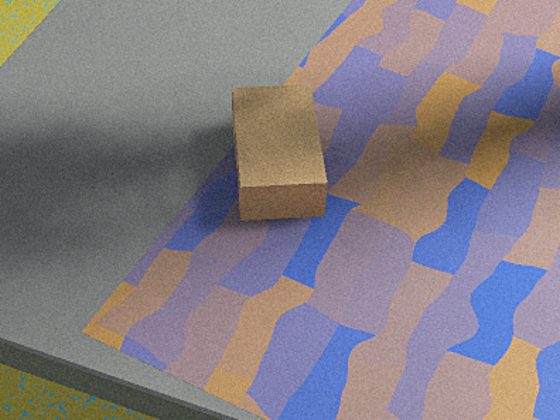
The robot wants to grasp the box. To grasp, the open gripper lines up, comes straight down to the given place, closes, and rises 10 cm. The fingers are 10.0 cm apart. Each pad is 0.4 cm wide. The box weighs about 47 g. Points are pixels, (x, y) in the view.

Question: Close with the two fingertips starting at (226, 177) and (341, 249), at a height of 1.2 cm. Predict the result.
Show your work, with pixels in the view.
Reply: Way in: clear.
The fingers overlap it by 2.1 cm from their tips.
They only catch its edge, so the first finger pushes it aside.
Answer: A finger catches its edge, and pushes it aside.
